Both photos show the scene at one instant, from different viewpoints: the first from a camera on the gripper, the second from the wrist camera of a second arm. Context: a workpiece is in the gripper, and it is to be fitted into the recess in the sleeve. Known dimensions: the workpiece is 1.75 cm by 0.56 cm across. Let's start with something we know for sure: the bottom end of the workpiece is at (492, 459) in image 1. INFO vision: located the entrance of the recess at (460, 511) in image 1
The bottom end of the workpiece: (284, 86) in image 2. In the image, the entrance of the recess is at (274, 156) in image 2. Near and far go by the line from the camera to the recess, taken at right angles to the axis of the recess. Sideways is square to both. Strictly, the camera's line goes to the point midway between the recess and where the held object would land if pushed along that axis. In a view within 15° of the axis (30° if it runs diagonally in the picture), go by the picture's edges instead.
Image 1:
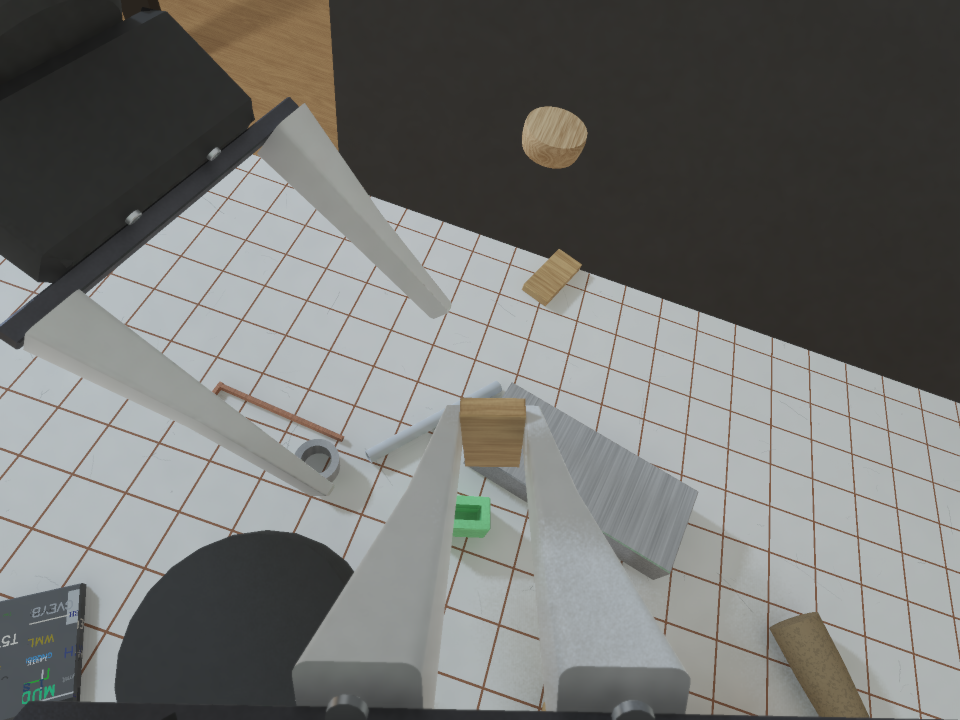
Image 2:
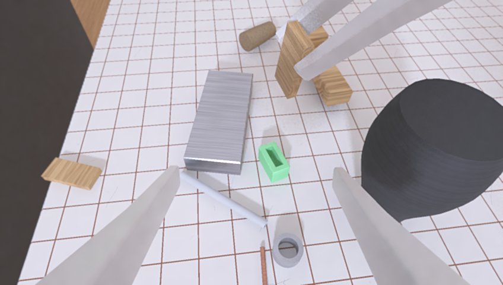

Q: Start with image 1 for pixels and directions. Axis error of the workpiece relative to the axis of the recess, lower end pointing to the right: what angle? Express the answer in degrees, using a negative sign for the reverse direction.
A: 10
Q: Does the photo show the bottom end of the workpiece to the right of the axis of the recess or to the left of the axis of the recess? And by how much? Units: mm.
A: 1.2 mm right
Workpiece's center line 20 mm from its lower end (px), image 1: (492, 435)
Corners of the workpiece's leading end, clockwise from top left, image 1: (467, 452), (517, 452), (517, 466), (466, 465)
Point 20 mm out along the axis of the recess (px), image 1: (467, 499)
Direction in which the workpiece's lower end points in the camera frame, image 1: [0.01, 0.51, 0.86]
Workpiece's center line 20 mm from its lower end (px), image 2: (292, 62)
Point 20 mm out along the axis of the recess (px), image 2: (276, 140)
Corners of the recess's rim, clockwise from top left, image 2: (265, 148), (272, 146), (283, 164), (275, 167)
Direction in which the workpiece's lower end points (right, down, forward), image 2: [-0.09, 0.46, 0.88]
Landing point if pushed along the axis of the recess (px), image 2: (274, 155)
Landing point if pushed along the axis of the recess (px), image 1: (462, 514)
